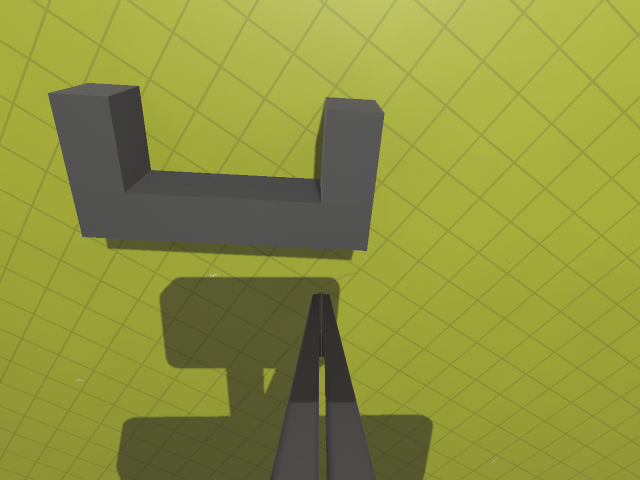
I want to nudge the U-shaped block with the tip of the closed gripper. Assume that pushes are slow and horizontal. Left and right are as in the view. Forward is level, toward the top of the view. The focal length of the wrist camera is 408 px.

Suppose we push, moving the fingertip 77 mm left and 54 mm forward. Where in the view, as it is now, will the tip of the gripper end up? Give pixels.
(94, 173)

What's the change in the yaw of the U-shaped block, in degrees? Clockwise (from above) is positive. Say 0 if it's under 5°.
18

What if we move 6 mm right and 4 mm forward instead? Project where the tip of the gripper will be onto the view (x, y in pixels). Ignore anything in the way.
(335, 292)
